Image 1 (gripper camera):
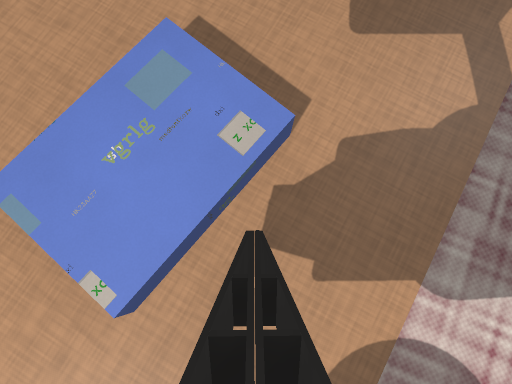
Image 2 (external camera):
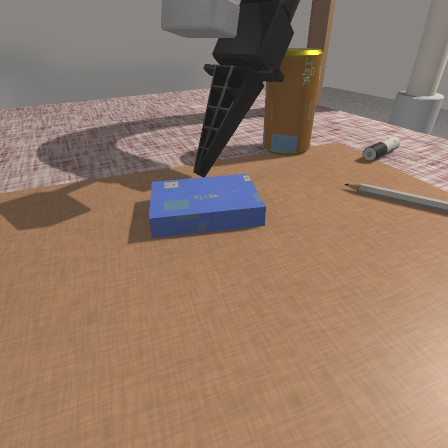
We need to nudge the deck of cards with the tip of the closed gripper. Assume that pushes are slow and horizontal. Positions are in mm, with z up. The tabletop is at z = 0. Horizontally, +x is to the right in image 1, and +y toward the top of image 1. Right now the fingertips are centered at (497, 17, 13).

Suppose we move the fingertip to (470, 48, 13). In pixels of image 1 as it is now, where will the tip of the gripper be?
(185, 165)

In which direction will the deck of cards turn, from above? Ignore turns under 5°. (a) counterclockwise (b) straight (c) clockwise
a

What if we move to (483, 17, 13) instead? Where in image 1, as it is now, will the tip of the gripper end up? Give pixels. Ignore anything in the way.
(218, 246)

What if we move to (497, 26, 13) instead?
(254, 221)
